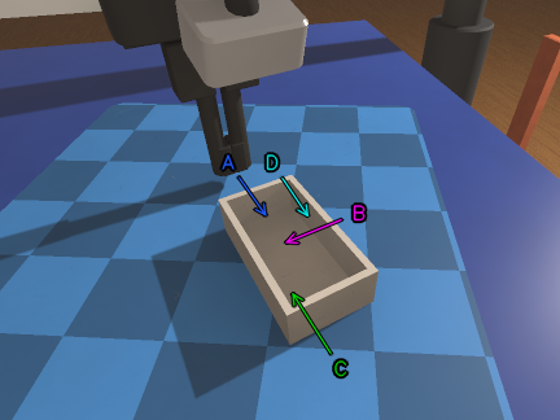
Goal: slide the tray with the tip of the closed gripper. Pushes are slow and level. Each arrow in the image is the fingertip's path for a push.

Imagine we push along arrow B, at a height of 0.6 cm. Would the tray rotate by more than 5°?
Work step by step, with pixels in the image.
The push goes from (341, 219) to (286, 242).
In the image, it goes mostly left.
The center of mass is at (291, 251).
The push's line passes above the center of mass.
Pushing left, above the center of mass, turns it counterclockwise.
Answer: Yes
